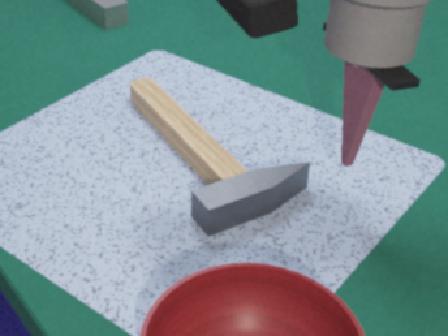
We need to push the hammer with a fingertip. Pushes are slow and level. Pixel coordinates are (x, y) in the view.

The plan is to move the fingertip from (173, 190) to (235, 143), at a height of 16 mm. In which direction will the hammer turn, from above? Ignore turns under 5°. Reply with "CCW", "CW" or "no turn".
CW
